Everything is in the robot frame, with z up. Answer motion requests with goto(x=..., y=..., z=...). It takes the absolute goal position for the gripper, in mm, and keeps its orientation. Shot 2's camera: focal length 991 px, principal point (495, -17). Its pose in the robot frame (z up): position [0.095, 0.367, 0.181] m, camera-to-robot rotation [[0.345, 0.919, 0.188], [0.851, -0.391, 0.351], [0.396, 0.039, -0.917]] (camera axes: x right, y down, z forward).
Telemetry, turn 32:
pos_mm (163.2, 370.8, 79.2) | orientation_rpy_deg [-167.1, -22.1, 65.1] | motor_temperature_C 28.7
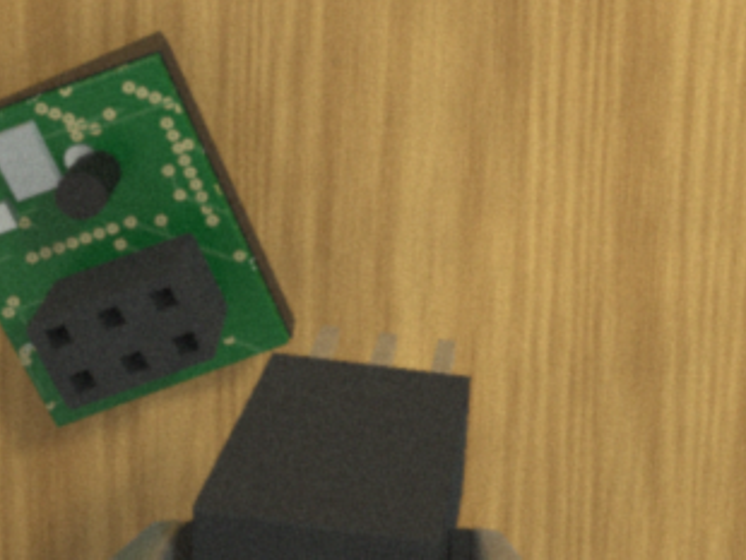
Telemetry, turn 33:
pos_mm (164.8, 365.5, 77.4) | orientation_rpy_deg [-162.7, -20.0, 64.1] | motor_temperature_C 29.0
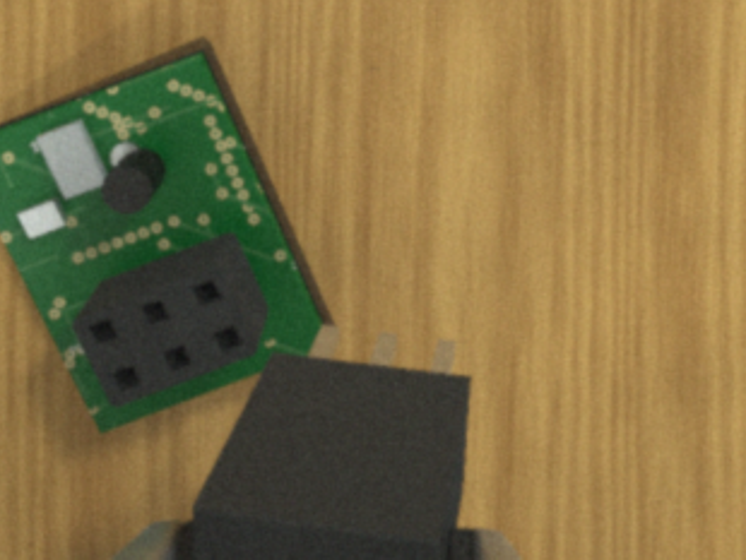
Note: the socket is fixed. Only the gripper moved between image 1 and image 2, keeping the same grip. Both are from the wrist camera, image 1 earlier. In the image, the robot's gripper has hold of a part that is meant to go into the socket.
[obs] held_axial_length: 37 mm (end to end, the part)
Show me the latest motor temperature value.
29.0 C

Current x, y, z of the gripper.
(164.8, 365.5, 77.4)

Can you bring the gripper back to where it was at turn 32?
goto(x=163.2, y=370.8, z=79.2)
